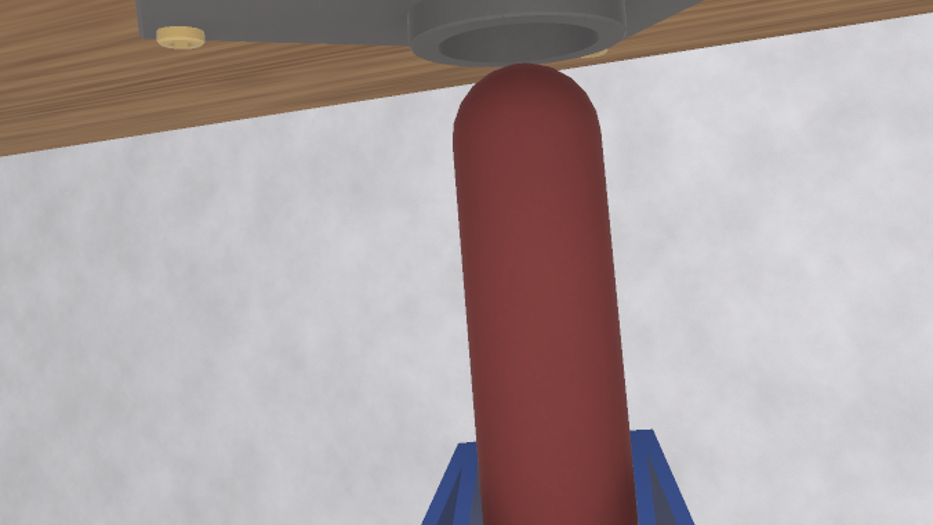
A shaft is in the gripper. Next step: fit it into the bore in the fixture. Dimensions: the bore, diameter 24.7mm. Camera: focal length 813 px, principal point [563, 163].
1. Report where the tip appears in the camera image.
[520, 66]
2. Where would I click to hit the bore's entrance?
[519, 44]
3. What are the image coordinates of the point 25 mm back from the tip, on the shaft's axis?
[534, 227]
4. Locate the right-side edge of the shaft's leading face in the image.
[535, 65]
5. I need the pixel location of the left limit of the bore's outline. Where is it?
[438, 50]
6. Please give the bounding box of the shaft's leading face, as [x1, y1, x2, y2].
[506, 63, 535, 69]
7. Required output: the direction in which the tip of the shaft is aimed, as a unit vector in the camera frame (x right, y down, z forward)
[-0.09, -0.99, 0.08]
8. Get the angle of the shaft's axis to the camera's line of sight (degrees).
78.3
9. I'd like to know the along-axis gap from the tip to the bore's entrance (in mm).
2.9
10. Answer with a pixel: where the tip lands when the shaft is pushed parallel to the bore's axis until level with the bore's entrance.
[519, 47]
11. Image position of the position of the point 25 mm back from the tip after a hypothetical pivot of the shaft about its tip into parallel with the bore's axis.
[533, 227]
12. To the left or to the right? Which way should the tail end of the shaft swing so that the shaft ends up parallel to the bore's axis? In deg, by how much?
0.4° left
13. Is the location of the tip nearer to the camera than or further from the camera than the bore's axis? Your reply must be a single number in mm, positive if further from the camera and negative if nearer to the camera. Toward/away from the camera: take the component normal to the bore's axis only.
2.3
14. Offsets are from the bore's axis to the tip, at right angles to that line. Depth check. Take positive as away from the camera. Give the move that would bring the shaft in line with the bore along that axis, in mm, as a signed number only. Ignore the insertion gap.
-2.3
